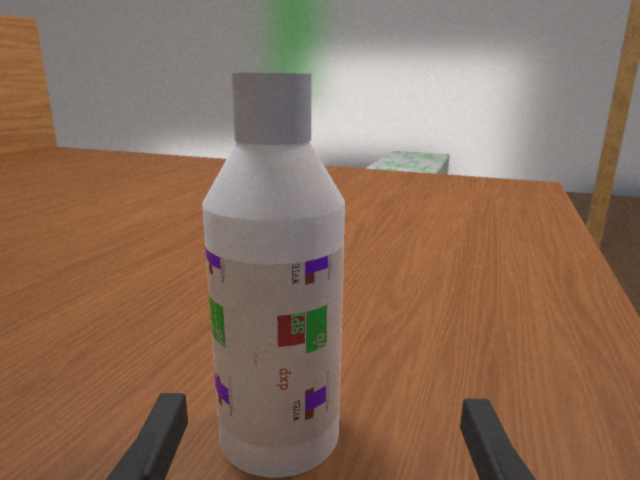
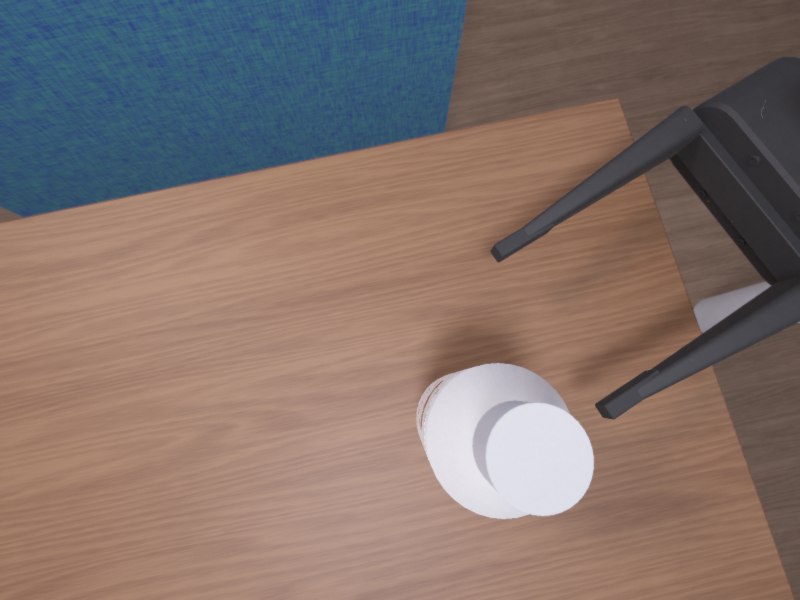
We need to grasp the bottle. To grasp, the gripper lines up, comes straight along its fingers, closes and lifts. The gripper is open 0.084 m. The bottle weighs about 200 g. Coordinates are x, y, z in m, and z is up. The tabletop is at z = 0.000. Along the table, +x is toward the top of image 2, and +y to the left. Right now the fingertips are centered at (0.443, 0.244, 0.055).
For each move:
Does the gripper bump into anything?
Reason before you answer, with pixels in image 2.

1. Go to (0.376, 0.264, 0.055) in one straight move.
Path of the gripper's tip: (547, 330) to (512, 472)
Height above the table: 0.055 m to 0.055 m
After 0.058 m, a finger hits the bottle at (469, 370).
Answer: Yes
